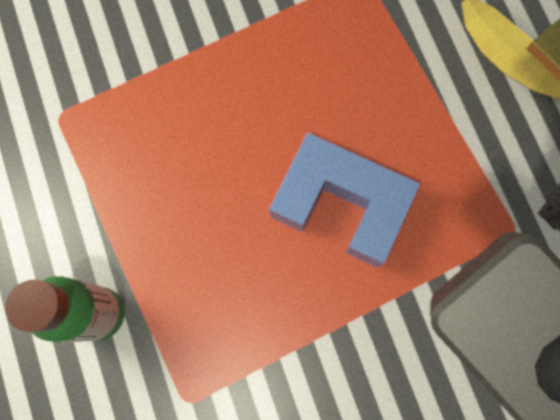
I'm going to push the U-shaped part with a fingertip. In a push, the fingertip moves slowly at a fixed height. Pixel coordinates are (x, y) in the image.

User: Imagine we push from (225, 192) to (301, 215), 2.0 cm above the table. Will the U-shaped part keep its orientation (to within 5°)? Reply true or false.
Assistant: false
